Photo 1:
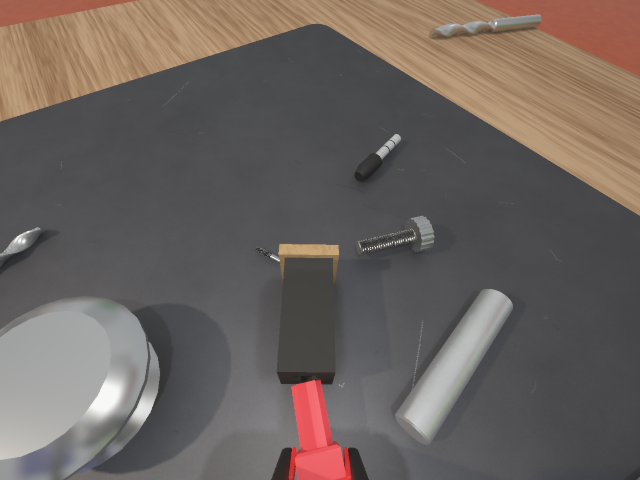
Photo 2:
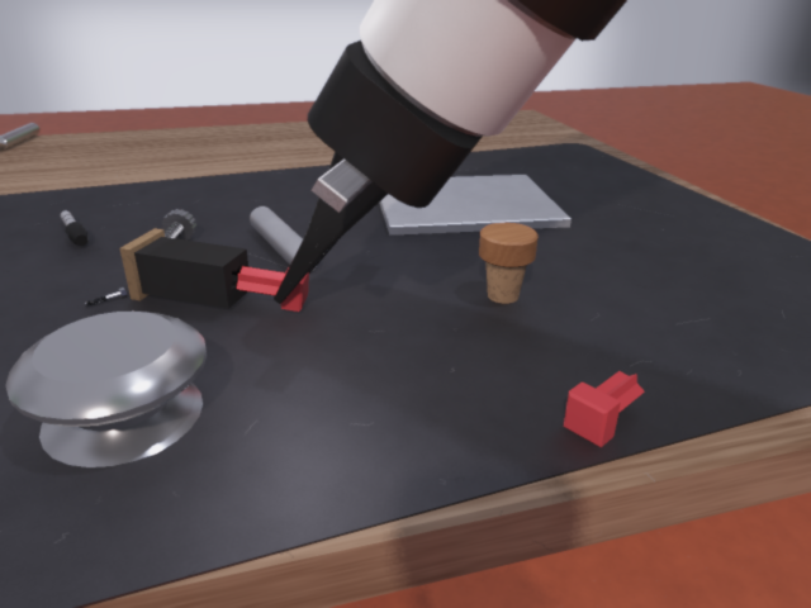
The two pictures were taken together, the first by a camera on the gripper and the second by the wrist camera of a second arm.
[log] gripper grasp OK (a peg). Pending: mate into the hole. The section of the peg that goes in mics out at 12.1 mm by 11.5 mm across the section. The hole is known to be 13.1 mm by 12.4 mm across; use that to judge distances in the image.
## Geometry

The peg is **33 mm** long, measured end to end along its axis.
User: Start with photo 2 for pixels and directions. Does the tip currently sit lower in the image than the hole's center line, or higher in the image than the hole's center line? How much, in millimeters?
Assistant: Lower, 0.2 mm
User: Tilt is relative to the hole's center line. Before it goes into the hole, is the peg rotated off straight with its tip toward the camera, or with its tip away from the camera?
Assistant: It's rotated with its tip toward the camera.
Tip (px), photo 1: [305, 383]
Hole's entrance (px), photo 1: [306, 378]
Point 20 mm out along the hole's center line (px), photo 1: [305, 436]
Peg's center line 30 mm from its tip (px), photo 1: [321, 472]
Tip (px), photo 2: [240, 279]
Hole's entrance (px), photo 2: [237, 278]
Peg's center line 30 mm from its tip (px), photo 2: [300, 288]
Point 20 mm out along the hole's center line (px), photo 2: [274, 284]
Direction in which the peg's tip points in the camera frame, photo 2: [-0.99, -0.16, 0.02]
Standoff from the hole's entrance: 1.6 mm
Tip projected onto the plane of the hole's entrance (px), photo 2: [237, 278]
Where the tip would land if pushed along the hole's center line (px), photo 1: [305, 378]
